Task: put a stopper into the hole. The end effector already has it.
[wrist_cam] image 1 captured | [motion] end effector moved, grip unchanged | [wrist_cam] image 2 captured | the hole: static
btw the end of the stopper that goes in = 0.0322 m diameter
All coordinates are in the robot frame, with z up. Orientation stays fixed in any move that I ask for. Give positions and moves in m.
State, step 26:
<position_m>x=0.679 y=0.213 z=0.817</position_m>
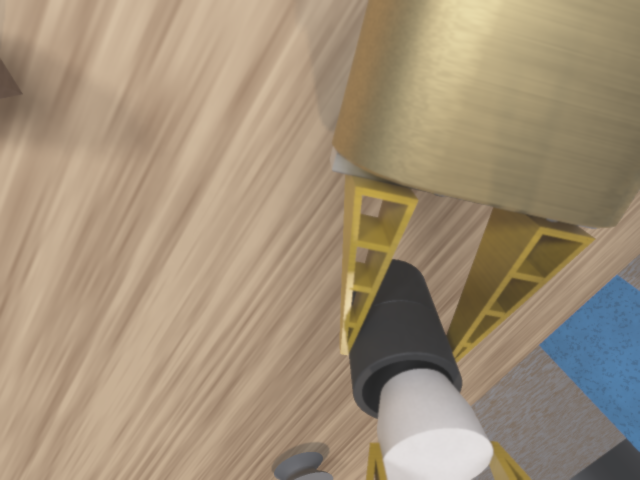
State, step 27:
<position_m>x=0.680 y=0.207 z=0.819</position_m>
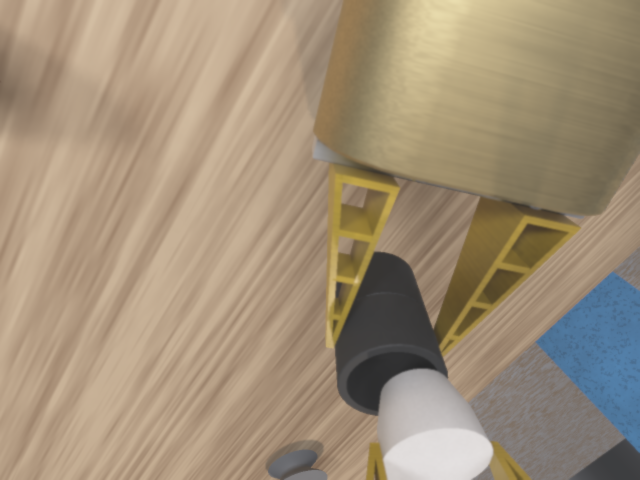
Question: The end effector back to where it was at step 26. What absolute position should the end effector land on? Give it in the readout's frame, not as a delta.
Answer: x=0.679 y=0.213 z=0.817
